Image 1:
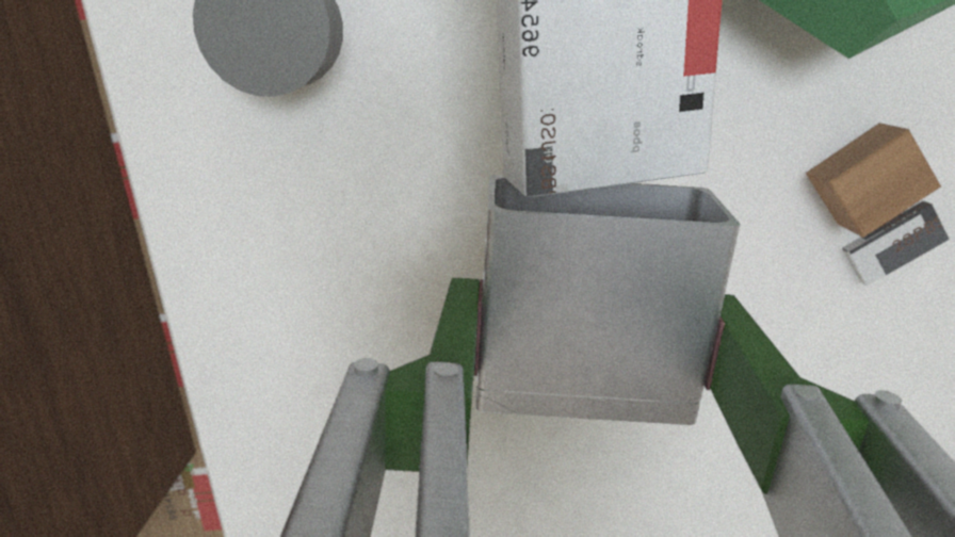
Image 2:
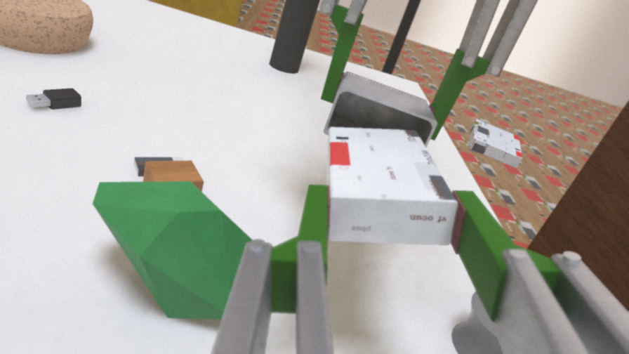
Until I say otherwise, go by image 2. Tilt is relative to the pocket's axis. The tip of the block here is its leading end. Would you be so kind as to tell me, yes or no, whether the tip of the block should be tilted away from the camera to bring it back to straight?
Yes

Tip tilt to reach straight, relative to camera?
2° away from the camera.

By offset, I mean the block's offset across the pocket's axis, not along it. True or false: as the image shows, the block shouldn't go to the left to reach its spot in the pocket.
True

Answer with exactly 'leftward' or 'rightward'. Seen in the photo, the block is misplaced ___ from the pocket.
leftward

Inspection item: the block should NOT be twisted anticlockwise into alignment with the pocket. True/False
True

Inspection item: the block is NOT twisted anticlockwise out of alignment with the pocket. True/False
False

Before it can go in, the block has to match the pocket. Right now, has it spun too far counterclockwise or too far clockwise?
counterclockwise

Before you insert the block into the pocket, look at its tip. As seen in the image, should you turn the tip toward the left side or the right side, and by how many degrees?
The right side, 6 degrees

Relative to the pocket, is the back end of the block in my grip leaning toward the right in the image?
Yes

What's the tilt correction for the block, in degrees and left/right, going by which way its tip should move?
6° right

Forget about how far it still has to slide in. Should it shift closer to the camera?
Yes

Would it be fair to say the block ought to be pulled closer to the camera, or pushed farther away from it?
pulled
